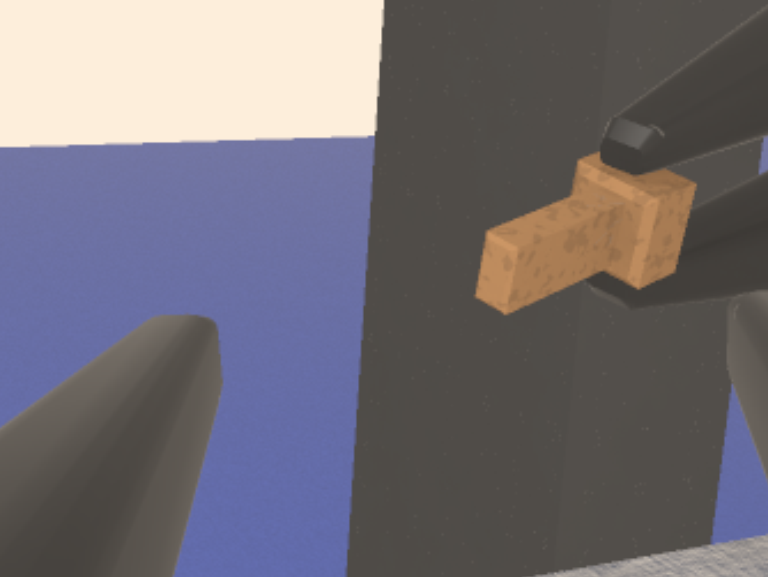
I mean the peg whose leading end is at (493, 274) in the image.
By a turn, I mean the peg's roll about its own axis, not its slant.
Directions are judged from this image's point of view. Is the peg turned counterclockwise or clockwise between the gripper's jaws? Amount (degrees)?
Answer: Clockwise, 6°
